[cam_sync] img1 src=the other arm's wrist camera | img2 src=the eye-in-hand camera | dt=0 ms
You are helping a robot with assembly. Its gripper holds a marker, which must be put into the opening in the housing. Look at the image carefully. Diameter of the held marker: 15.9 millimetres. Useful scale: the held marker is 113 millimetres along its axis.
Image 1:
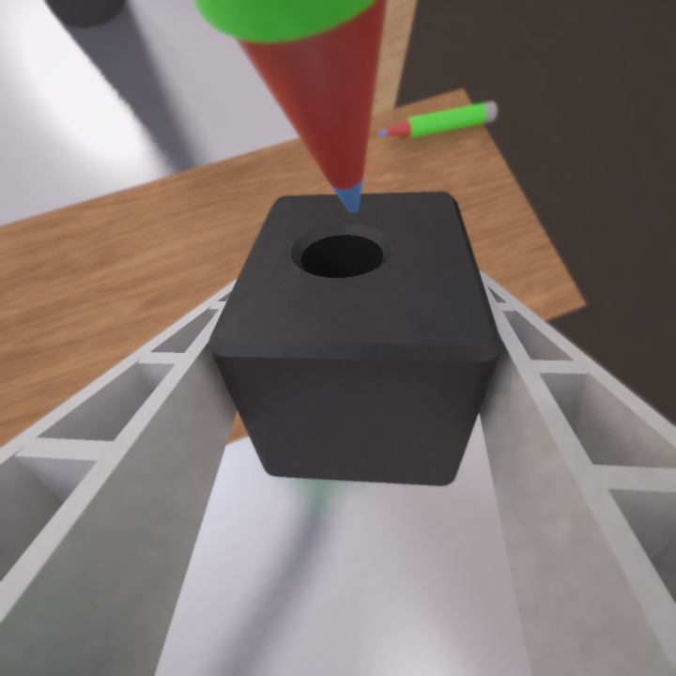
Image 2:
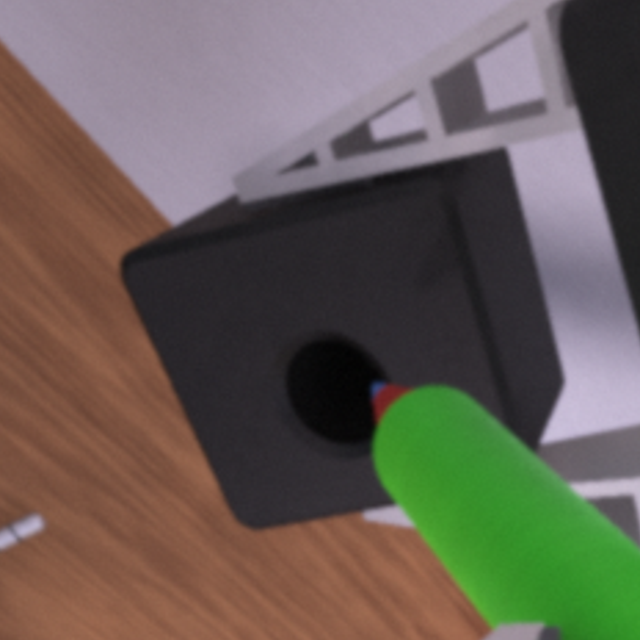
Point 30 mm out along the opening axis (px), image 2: (268, 469)
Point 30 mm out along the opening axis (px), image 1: (328, 64)
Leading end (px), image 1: (353, 208)
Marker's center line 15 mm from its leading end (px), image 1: (334, 124)

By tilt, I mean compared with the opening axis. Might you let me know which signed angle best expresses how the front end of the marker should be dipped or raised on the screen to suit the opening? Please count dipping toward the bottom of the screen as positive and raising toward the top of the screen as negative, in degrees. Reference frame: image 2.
-1.9°

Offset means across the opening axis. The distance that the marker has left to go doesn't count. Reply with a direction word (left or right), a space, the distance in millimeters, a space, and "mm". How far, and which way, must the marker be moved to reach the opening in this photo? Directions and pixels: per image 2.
left 12.5 mm

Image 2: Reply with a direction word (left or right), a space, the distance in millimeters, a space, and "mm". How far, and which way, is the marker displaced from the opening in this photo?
right 12.5 mm
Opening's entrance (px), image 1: (341, 248)
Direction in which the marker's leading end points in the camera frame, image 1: [0.17, 0.26, 0.95]
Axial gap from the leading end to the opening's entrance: 14.8 mm
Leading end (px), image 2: (378, 388)
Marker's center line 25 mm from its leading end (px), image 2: (425, 440)
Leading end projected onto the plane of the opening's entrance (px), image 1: (356, 289)
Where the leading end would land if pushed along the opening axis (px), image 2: (403, 357)

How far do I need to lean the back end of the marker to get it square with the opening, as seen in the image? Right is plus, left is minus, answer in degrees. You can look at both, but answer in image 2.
-30.1°

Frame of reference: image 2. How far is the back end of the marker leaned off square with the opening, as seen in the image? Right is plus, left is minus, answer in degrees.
30.1°
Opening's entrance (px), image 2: (333, 397)

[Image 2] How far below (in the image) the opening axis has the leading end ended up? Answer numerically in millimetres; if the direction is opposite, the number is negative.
-6.5

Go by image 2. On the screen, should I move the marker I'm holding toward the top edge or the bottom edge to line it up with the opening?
bottom

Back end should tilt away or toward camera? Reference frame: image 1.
away

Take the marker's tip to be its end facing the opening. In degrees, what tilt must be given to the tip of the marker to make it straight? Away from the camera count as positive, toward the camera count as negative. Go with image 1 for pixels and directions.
-29.4°
